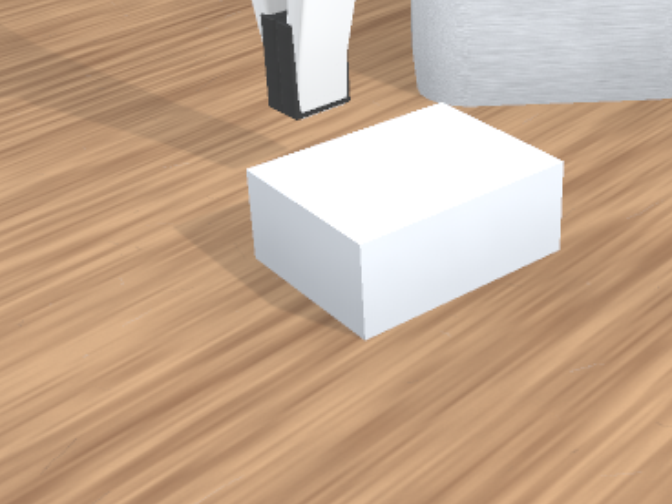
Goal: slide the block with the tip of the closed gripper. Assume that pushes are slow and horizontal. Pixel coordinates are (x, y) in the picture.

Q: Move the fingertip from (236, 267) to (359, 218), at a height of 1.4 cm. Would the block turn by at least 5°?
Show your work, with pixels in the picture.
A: In the picture, it goes mostly right.
The center of mass is at (406, 210). Projected to the push's height, it's at (407, 218).
The push's line passes above the center of mass.
Pushing right, above the center of mass, turns it clockwise.
Answer: Yes
